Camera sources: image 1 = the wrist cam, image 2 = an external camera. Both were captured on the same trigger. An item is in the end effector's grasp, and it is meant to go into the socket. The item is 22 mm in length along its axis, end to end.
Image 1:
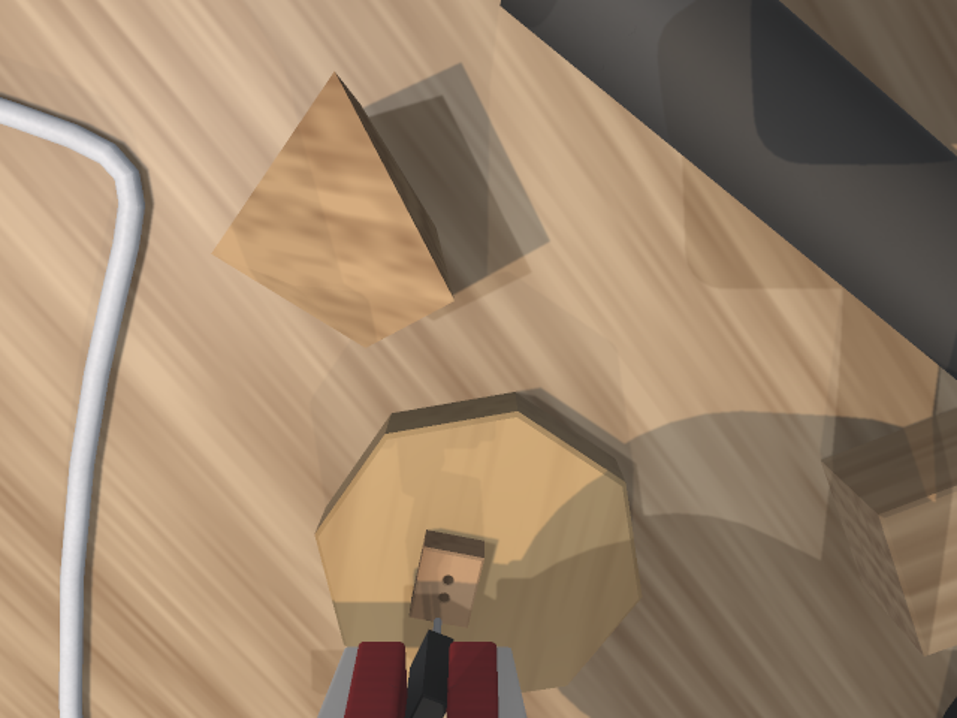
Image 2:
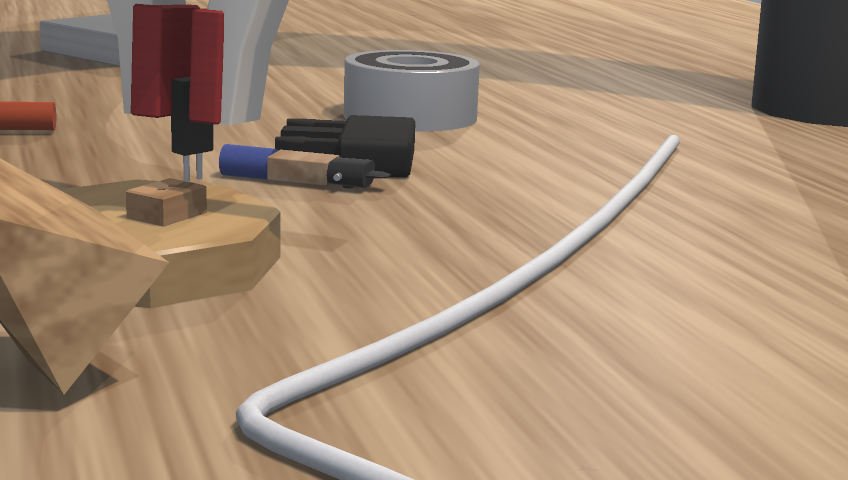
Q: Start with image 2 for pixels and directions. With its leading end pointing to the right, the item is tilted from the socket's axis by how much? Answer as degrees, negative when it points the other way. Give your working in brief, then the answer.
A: Leading end at (193, 179)
10 mm back along its center line: (192, 135)
If it were straight, that would be at (192, 135)
The difference has a component of 0.0 px to the right
At about 4.65 px/mm, that's 0.0 / 4.65 = 0.0 mm
Its back end leans asin(0.0 / 10) = 0° that way
Answer: 0
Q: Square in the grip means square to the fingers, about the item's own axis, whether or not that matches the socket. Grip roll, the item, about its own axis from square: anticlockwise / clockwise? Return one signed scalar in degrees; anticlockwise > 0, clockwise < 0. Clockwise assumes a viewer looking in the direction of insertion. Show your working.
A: Across its leading end, its midline runs from (184, 181) to (201, 178)
Square in the fingers, that would run from (187, 182) to (198, 177)
So it's rolled about 24° clockwise
Answer: -24
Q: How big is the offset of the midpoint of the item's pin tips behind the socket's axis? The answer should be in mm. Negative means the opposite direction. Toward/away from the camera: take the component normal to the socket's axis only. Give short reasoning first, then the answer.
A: Image 2: leading end at (193, 179), socket at (166, 187)
Image 1: leading end at (433, 629), socket at (446, 589)
Let g be the gap along the axis, d the offset away from image 2's camera, and s the offset to the right in image 2
s ≈ 5.7 mm
In image 2 it looks 1.6 mm out along the axis: 0.97 g + 0.25 d = 1.6
In image 1 it looks 6.8 mm out along the axis: 0.53 g + 0.71 d + 0.47 s = 6.8
Solving: g = 0.2 mm, d = 5.7 mm
Answer: 5.7
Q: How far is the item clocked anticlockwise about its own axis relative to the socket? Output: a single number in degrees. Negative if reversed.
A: -12
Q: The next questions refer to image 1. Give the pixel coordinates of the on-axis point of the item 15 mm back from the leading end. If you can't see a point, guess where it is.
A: (428, 687)
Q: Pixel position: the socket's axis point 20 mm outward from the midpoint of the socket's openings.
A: (440, 664)
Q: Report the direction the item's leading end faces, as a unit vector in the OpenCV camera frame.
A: [0.00, -0.27, 0.96]
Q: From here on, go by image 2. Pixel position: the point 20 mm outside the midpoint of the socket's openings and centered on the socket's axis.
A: (164, 95)
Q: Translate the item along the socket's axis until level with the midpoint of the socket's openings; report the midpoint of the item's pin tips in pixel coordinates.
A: (193, 180)
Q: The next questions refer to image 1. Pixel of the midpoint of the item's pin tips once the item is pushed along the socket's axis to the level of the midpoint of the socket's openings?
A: (433, 628)
